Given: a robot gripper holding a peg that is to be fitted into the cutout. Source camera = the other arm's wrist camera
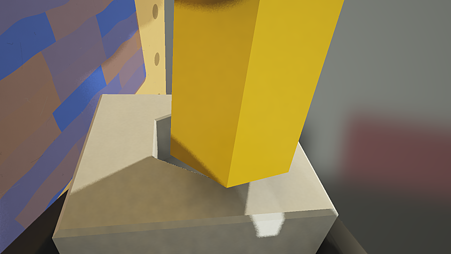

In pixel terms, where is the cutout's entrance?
(203, 135)
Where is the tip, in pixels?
(231, 143)
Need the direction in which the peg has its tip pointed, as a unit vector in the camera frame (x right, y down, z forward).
[-0.12, 0.84, 0.53]
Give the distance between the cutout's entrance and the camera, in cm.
8.2 cm
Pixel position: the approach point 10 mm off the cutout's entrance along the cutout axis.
(205, 106)
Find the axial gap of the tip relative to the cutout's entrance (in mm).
7
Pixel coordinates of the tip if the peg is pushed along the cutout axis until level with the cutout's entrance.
(227, 164)
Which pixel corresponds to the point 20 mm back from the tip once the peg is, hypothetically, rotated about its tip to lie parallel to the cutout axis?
(243, 68)
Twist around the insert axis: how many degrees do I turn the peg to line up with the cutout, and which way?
14°, counterclockwise
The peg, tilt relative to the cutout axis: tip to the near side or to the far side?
near side
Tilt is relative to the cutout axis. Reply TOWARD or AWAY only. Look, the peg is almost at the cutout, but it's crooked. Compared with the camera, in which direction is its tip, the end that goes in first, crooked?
TOWARD
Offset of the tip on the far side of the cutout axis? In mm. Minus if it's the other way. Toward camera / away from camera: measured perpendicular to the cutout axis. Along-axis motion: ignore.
-10
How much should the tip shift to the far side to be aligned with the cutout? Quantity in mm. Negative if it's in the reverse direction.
10
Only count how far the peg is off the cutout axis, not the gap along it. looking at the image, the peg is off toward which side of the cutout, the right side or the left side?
the right side
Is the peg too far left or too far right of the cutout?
right
